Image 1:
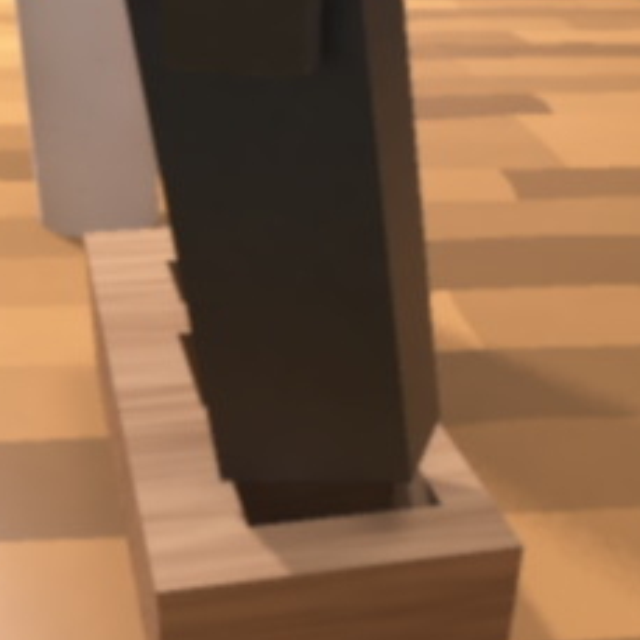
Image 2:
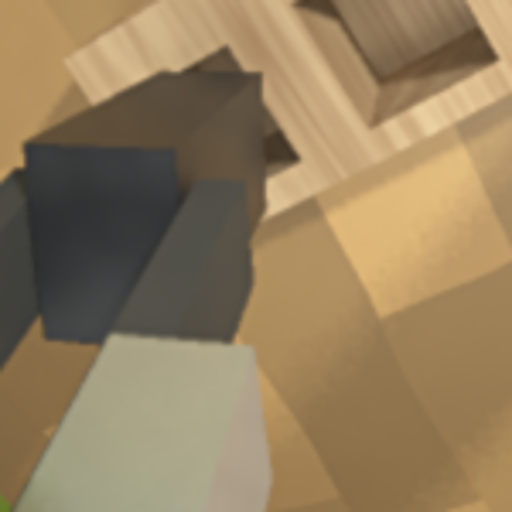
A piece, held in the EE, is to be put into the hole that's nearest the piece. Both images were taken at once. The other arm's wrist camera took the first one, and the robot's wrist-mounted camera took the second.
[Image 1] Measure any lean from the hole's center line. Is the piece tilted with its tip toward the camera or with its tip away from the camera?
It's tilted 4.6° with its tip toward the camera.
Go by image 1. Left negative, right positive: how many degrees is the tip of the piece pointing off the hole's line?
9.2°
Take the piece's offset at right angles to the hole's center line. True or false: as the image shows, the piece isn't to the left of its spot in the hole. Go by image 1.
True
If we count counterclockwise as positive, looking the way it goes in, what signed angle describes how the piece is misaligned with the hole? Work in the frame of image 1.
-29.7°
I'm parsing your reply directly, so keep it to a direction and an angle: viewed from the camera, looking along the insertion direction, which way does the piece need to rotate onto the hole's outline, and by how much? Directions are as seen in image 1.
counterclockwise 29.7°
